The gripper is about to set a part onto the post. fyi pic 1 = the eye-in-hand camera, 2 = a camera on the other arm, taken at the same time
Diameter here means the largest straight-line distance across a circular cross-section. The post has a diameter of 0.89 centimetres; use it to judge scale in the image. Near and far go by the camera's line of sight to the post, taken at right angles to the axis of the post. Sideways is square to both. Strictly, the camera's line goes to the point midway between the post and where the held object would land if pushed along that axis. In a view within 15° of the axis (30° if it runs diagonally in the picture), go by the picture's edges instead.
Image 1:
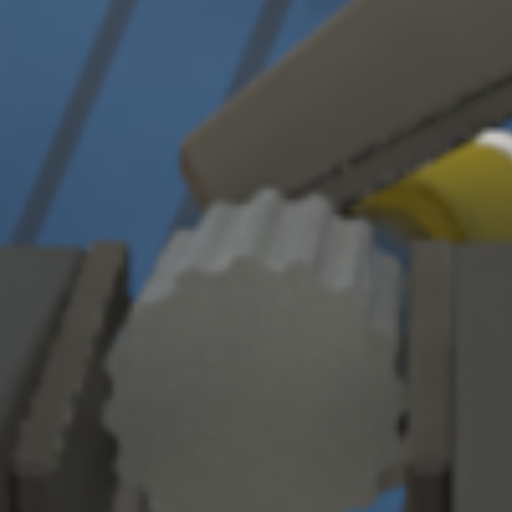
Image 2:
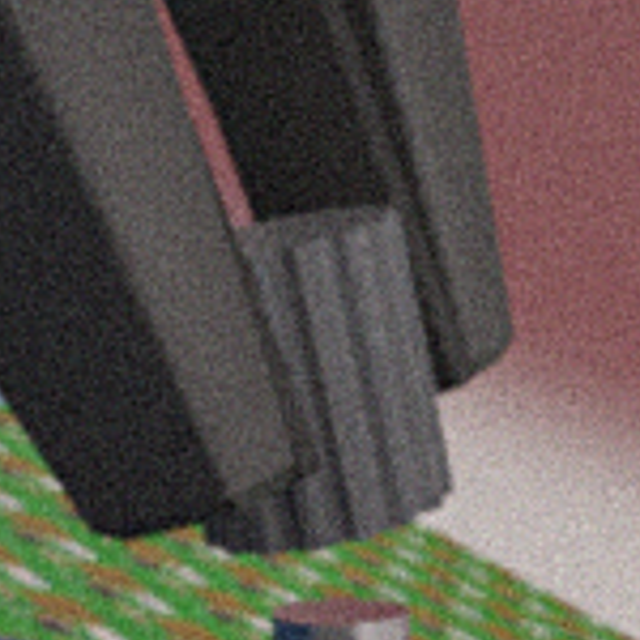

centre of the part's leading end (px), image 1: (278, 323)
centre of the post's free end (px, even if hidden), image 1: (286, 311)
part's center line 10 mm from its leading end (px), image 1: (266, 368)
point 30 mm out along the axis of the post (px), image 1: (122, 394)
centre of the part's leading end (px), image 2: (329, 513)
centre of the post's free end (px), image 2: (340, 610)
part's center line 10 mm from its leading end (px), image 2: (294, 358)
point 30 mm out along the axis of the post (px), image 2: (331, 128)
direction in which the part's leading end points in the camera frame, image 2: [0.19, 0.92, 0.36]
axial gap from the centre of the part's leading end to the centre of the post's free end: 7 mm
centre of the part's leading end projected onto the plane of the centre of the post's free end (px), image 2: (331, 614)
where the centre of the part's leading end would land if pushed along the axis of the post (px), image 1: (307, 308)
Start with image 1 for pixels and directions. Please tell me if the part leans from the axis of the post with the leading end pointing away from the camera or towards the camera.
away
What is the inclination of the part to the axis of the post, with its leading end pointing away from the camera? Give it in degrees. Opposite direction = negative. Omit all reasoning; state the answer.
8
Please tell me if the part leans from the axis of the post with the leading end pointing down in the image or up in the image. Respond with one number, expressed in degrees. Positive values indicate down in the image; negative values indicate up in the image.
-11
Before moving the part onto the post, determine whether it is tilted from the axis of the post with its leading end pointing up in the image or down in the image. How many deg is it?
up, 11°
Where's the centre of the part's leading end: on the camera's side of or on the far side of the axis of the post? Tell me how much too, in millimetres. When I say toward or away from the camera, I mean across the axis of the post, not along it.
camera's side, 1 mm
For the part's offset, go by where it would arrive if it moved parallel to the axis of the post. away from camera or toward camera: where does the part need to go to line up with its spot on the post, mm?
away from camera, 1 mm
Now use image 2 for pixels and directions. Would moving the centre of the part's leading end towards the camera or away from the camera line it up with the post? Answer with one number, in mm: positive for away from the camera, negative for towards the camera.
1
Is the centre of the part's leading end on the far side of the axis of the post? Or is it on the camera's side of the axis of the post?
camera's side
